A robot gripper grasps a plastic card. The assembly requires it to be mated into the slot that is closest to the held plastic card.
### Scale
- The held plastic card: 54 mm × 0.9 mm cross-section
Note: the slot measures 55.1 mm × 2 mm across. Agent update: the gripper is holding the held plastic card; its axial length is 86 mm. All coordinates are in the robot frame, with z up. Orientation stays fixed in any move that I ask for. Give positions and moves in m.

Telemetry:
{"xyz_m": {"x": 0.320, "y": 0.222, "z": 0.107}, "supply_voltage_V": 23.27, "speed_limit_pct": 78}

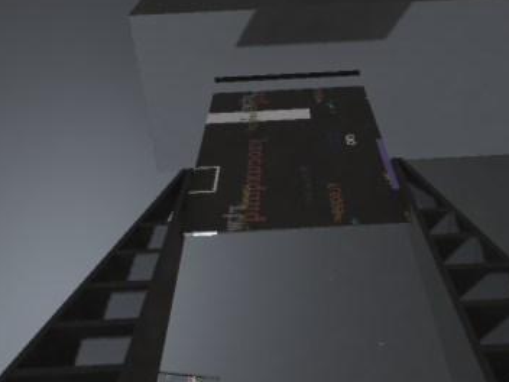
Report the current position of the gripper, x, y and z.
{"x": 0.320, "y": 0.222, "z": 0.107}
